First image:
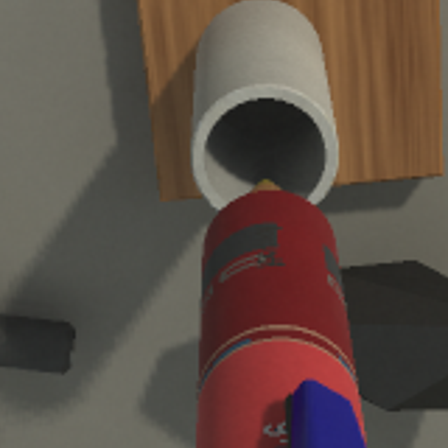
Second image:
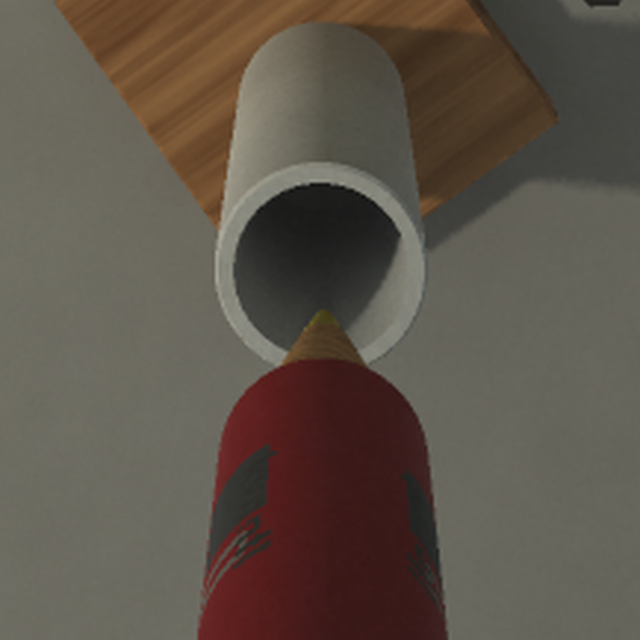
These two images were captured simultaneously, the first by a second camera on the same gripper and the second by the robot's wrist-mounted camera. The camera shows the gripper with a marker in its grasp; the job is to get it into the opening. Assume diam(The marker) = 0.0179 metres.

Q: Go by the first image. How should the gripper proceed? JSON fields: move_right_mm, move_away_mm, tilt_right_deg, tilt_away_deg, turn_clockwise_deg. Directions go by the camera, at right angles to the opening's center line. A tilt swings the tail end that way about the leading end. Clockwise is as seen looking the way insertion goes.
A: {"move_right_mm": 0.1, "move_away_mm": -0.3, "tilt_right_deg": 0, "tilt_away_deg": 0, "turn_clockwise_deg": 0}
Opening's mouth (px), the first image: x=264, y=157
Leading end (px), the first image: x=265, y=185
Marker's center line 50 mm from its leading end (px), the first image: x=274, y=334
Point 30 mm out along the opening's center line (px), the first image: x=268, y=233
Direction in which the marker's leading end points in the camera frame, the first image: [0.03, -0.51, 0.86]
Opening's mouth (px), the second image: x=321, y=270
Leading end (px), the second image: x=324, y=318
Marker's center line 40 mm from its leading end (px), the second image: x=323, y=572
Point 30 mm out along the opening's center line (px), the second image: x=320, y=424
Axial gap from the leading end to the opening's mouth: 11 mm
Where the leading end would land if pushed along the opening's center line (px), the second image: x=324, y=270
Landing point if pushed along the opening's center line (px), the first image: x=264, y=159
